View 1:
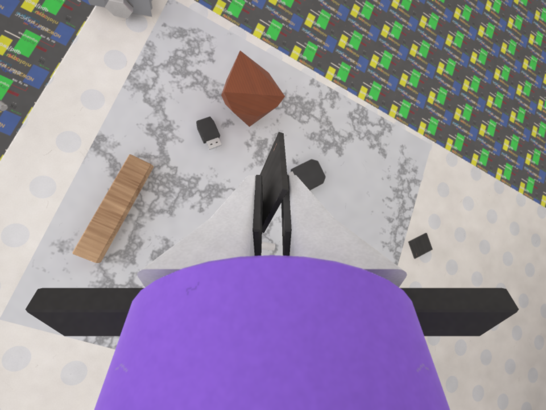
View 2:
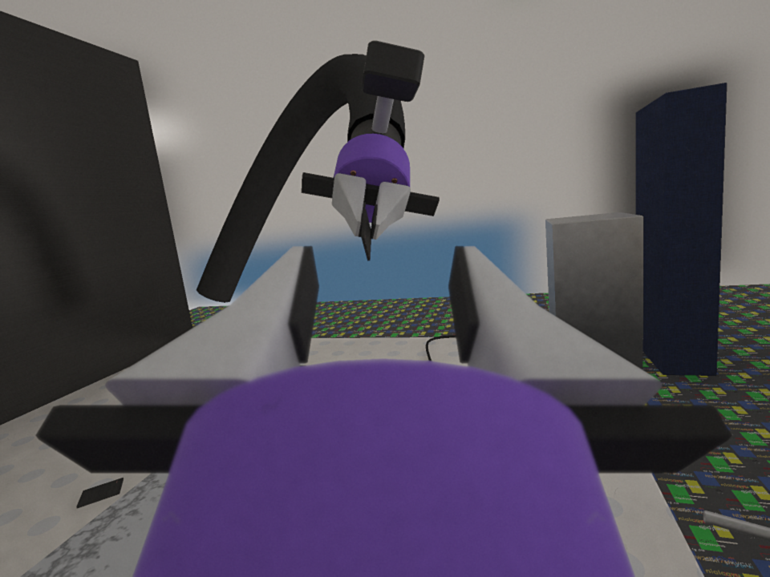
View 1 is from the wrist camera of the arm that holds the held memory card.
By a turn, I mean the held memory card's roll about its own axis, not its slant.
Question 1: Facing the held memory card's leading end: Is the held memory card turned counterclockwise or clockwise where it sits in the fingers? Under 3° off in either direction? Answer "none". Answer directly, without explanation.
counterclockwise

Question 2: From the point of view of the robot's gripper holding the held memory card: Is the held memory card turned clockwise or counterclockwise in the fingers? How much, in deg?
clockwise, 20°

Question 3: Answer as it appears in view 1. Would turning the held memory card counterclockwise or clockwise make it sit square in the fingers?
counterclockwise

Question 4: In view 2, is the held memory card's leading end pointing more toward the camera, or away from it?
toward

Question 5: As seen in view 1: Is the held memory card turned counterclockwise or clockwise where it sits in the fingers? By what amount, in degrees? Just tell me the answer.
clockwise, 20°
